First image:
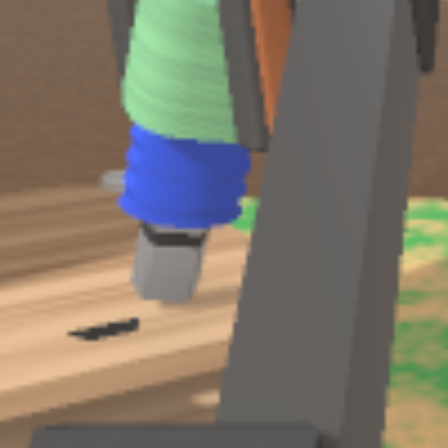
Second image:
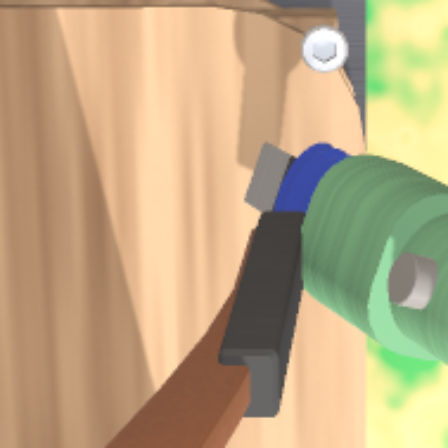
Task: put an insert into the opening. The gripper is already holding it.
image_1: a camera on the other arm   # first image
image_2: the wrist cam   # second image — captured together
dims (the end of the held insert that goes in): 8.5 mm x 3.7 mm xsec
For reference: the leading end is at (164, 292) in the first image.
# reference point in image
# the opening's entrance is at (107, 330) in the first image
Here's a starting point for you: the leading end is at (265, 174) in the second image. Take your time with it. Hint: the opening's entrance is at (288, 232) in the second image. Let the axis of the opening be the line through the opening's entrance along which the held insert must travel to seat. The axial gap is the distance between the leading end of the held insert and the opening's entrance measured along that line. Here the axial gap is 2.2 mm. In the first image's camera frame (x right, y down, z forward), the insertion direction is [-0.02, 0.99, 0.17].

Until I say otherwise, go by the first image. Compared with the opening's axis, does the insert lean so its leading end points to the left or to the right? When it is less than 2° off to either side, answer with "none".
Left
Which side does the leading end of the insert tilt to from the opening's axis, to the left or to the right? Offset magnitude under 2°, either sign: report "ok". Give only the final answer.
Left
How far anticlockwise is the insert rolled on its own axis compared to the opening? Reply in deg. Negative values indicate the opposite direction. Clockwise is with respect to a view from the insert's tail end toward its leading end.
-21
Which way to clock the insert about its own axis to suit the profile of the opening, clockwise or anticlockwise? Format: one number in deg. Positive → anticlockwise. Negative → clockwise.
21
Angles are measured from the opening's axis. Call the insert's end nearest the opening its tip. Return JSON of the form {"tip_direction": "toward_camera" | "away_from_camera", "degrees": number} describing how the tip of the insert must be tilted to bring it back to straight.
{"tip_direction": "toward_camera", "degrees": 22}
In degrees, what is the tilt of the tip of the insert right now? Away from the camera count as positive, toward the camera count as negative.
+22°
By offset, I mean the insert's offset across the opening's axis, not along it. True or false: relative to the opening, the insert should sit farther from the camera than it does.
False
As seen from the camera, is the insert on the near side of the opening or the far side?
far
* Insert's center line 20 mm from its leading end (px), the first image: (188, 165)
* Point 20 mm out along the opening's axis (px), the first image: (104, 171)
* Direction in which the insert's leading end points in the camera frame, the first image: [-0.24, 0.85, 0.47]
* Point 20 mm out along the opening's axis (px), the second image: (290, 279)
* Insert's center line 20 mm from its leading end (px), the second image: (329, 212)
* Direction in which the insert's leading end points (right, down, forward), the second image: [-0.47, -0.20, 0.86]
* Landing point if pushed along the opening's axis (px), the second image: (265, 170)
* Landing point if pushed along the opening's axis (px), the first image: (164, 308)
